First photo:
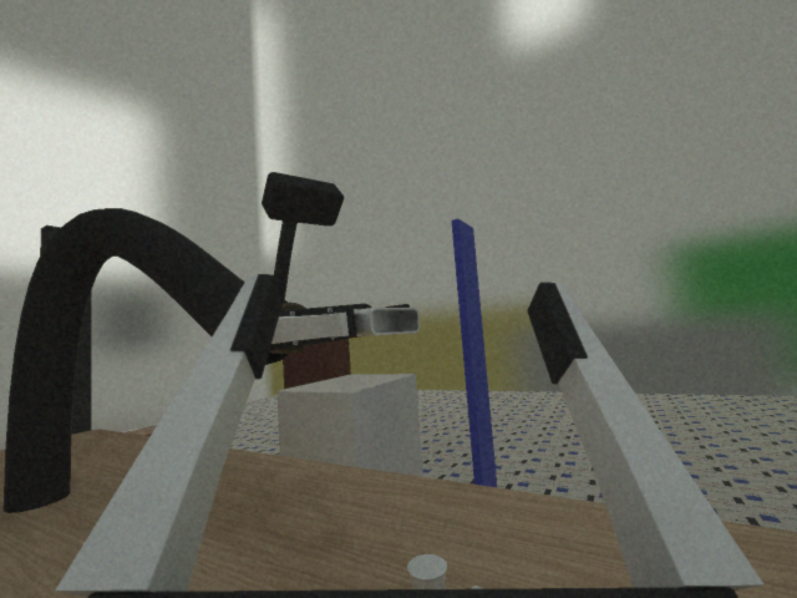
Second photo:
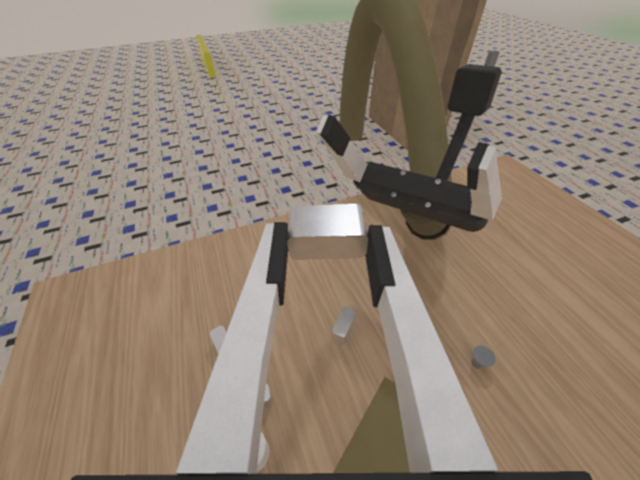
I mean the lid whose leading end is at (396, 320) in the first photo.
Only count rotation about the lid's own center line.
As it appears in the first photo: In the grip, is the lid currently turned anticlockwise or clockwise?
clockwise
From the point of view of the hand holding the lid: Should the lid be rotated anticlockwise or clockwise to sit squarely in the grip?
clockwise
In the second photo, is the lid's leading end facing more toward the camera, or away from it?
away
